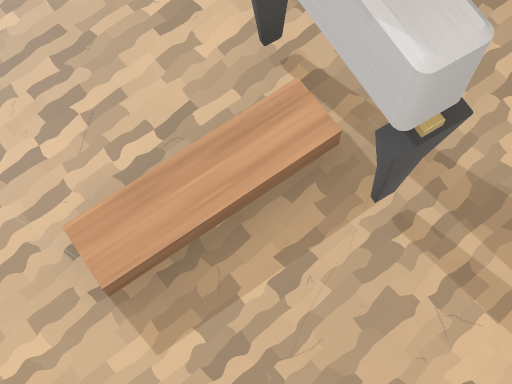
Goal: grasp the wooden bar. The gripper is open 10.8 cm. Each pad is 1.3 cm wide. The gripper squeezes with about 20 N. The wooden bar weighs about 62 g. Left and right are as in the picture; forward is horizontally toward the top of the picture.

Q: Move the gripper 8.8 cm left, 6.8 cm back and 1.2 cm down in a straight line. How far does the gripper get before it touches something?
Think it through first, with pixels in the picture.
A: Path of the gripper's tip: (324, 113) to (163, 237)
Height above the table: 0.6 cm to -0.5 cm
After 6.3 cm, a finger hits the table at (296, 259).
Answer: About 6.3 cm
